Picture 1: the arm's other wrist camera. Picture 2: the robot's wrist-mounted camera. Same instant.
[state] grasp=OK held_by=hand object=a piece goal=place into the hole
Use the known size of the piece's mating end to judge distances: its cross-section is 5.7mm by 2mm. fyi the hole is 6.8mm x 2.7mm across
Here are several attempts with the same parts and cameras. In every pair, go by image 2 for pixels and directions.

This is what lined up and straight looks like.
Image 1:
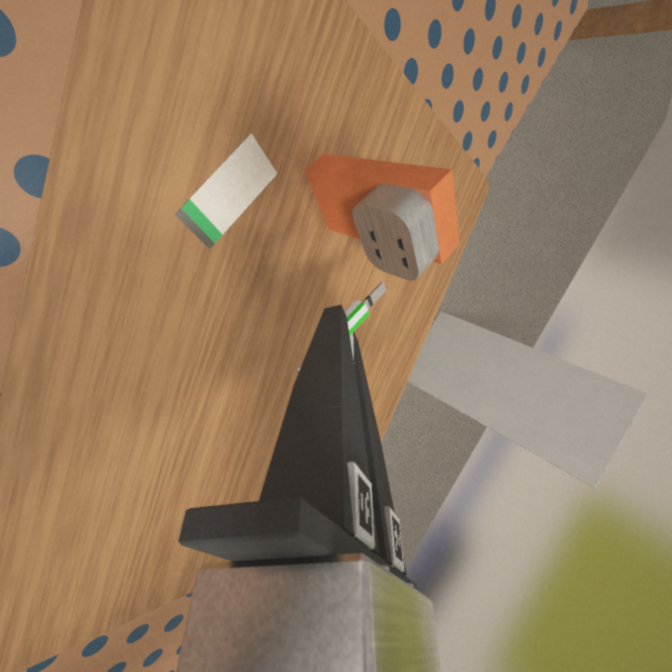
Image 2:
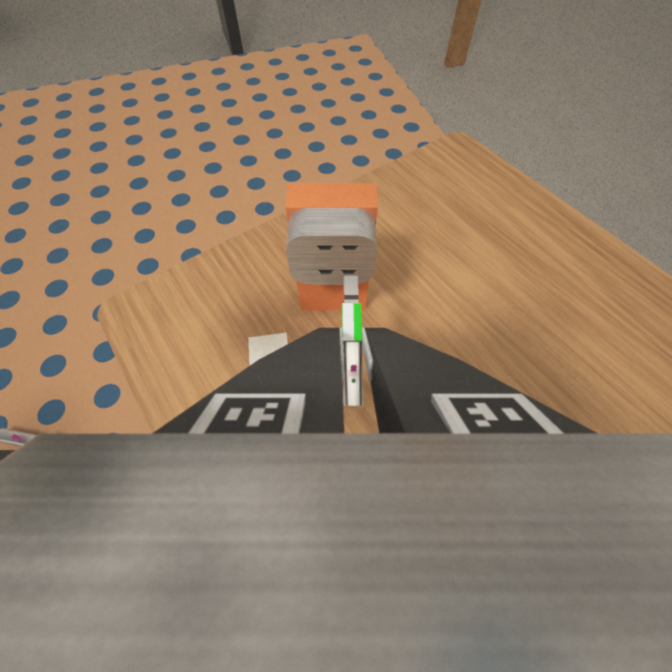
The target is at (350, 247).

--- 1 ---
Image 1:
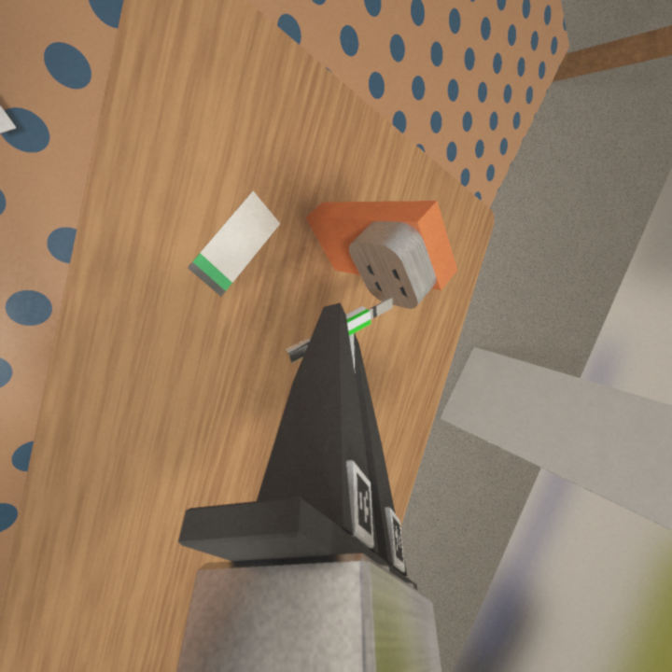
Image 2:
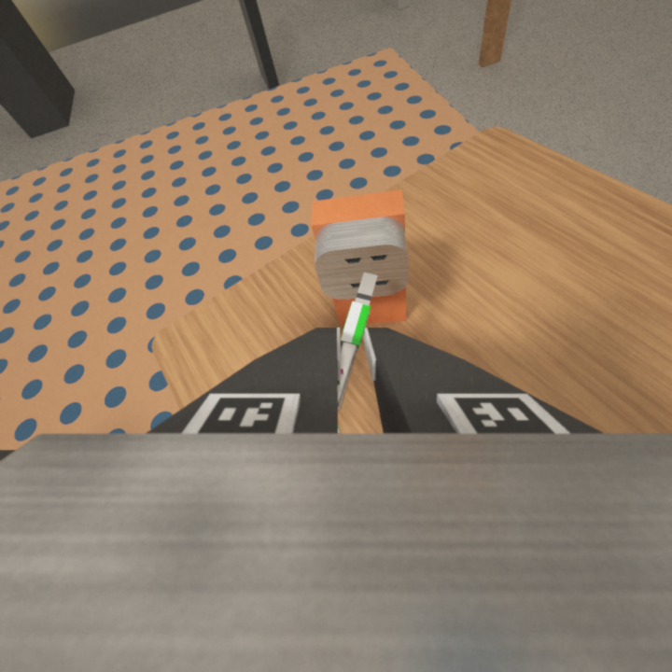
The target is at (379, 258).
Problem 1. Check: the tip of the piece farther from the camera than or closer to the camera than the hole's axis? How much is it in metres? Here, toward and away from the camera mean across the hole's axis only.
Closer, 0.0021 m

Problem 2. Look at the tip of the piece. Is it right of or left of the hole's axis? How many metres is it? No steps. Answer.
Left, 0.0039 m

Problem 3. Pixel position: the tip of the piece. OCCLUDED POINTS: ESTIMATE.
(370, 275)

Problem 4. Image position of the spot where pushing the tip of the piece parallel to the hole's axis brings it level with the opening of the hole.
(369, 255)

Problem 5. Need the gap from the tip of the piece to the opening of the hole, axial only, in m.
0.0109 m

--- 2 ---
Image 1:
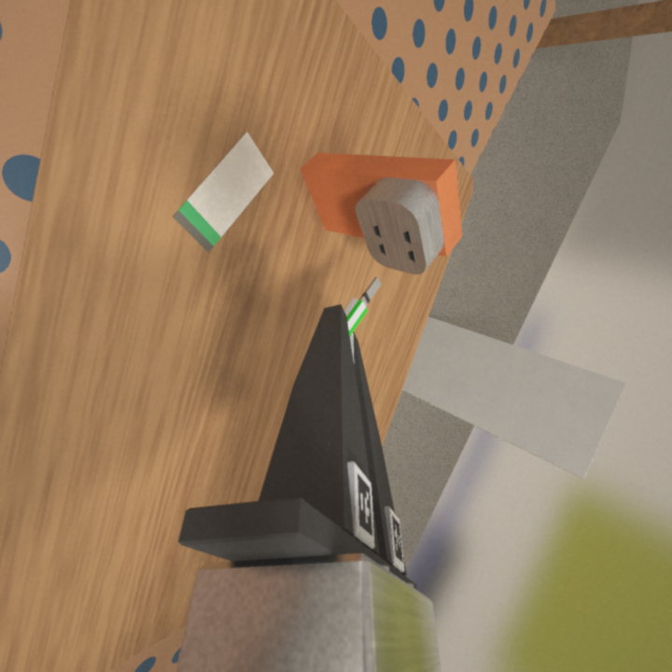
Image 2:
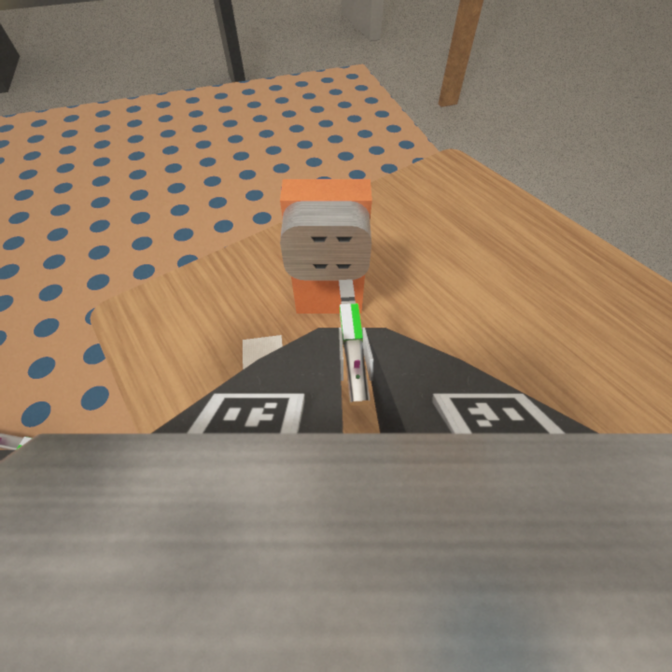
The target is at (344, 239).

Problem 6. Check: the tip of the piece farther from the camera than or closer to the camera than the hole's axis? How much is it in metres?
Farther, 0.0066 m

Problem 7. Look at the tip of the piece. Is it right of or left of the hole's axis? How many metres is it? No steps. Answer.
Right, 0.0003 m

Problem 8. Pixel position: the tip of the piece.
(345, 281)

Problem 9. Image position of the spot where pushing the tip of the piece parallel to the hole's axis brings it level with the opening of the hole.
(344, 250)

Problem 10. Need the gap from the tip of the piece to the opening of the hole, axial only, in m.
0.0186 m

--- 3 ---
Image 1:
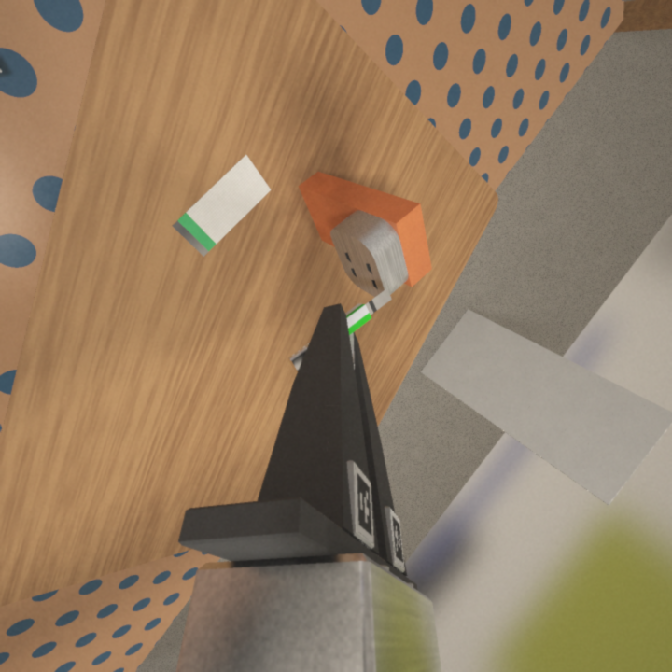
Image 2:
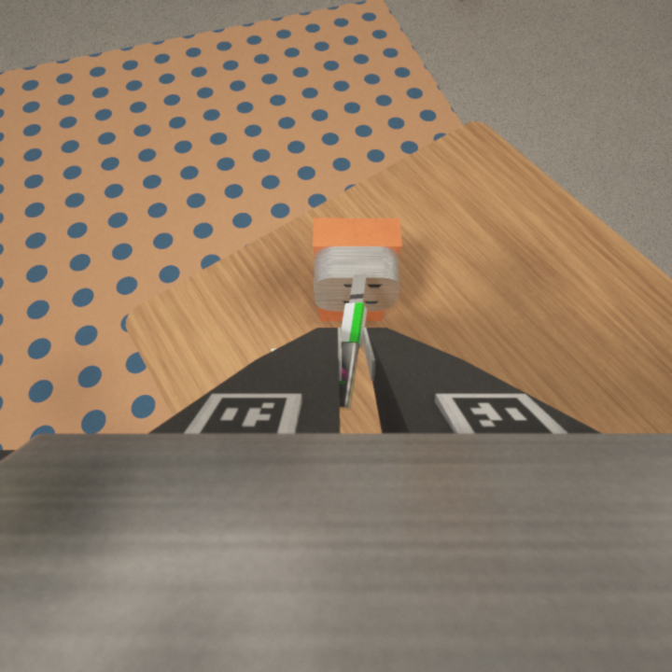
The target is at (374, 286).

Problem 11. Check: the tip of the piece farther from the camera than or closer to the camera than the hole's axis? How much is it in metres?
Closer, 0.0185 m

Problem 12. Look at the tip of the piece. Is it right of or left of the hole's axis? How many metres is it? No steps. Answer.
Left, 0.0058 m

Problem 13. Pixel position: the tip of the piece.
(360, 275)

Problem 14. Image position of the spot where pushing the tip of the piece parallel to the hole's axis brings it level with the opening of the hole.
(360, 264)

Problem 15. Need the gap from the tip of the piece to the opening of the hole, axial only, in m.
0.0051 m

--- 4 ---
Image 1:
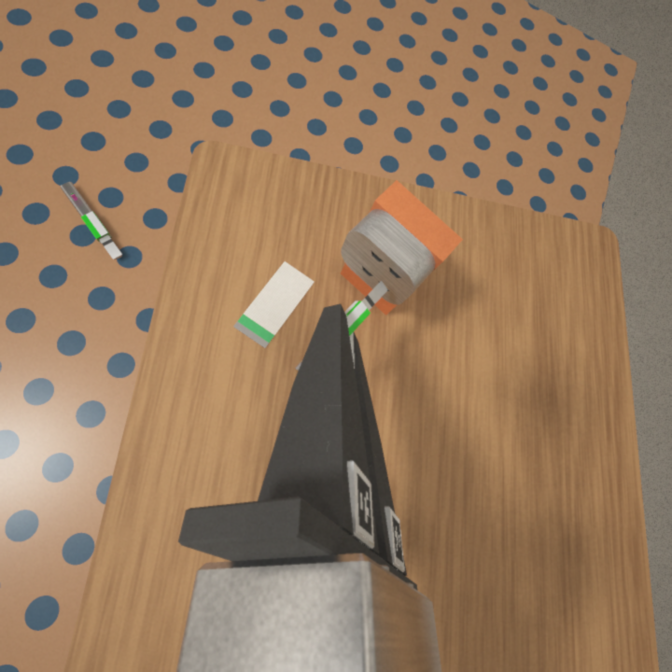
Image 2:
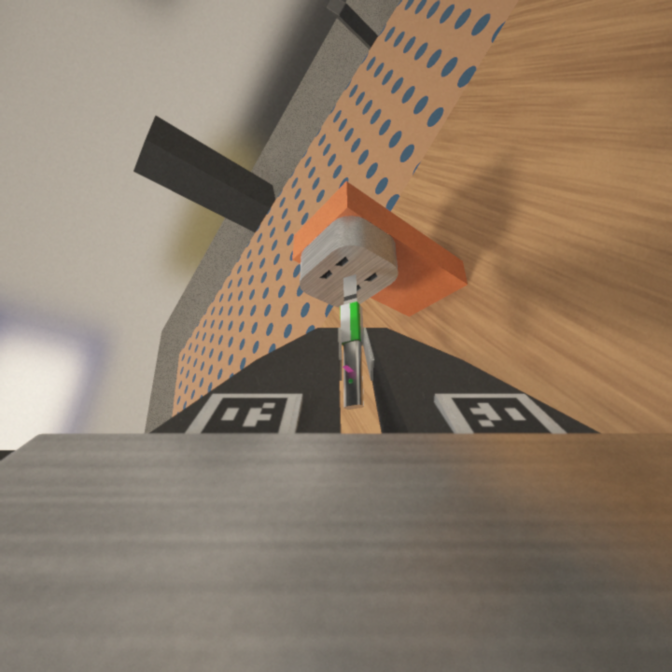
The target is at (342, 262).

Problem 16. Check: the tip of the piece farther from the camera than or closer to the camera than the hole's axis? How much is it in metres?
Farther, 0.0029 m

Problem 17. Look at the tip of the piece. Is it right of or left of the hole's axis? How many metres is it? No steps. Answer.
Right, 0.0032 m

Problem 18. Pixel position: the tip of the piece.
(350, 277)

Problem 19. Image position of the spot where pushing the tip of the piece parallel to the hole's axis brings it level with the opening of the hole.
(350, 266)

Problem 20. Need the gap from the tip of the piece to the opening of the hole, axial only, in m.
0.0057 m

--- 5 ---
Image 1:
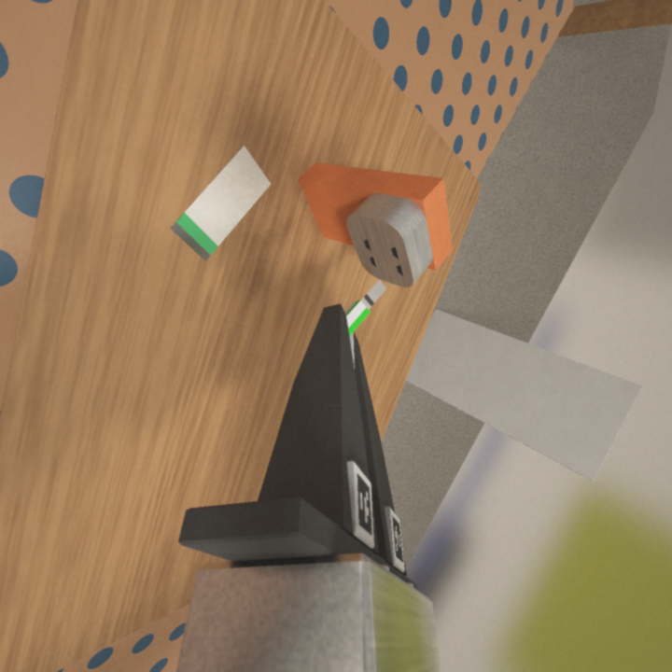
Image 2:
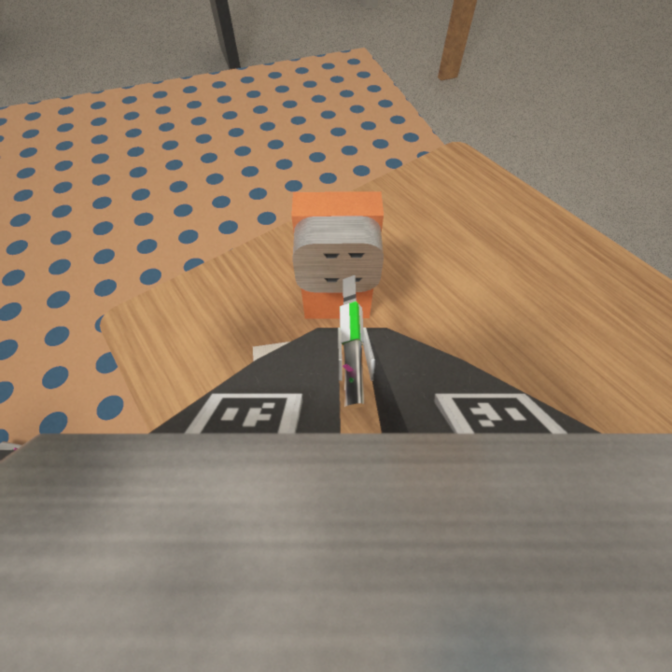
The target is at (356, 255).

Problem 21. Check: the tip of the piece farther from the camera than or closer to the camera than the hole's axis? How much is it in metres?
Closer, 0.0007 m

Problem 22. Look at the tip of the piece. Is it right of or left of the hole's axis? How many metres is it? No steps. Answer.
Left, 0.0033 m

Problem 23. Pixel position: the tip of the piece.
(349, 278)

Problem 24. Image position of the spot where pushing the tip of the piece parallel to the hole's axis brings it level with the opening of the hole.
(348, 254)

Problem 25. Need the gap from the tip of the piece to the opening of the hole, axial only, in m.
0.0132 m
